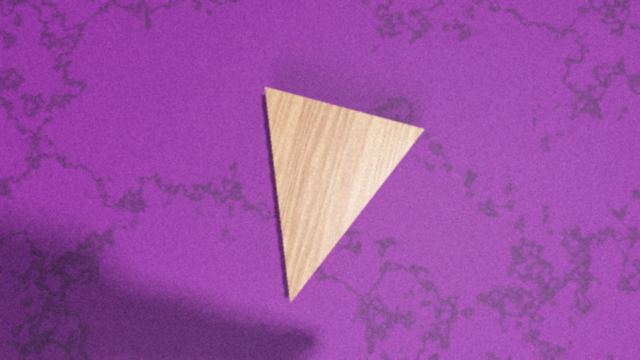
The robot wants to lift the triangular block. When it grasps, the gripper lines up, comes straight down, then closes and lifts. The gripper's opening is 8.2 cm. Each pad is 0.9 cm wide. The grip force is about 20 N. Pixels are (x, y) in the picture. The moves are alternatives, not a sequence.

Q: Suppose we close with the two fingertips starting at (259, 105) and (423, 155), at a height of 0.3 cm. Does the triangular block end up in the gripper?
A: Yes

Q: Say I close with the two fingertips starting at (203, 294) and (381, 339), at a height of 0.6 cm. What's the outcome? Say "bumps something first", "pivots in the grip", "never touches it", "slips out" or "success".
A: never touches it

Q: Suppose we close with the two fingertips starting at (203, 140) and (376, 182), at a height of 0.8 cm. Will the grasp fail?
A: Yes.

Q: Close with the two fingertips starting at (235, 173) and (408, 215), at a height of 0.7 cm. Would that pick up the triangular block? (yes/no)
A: yes

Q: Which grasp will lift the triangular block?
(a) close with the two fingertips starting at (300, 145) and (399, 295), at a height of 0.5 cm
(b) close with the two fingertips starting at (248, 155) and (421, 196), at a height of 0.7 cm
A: (b)

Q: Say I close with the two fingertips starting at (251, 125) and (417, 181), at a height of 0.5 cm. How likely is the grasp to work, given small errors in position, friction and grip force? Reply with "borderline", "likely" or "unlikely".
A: likely
